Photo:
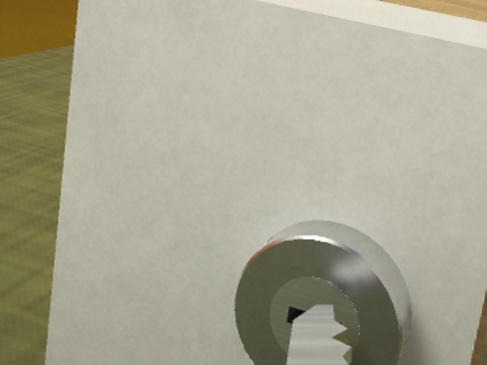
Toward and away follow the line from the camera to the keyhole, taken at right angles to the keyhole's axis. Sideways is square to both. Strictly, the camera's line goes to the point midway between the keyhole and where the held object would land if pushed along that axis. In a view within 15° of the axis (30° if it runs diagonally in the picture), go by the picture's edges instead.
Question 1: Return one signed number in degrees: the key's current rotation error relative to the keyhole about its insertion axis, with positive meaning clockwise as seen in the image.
-9
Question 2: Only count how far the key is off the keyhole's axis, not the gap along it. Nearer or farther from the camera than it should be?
nearer
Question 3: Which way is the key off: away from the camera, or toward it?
toward
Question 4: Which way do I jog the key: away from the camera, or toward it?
away
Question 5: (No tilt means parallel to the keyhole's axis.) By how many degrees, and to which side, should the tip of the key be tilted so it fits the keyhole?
19° to the right
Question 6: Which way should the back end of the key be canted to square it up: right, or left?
It should be canted left.
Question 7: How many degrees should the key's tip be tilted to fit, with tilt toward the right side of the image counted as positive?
19°
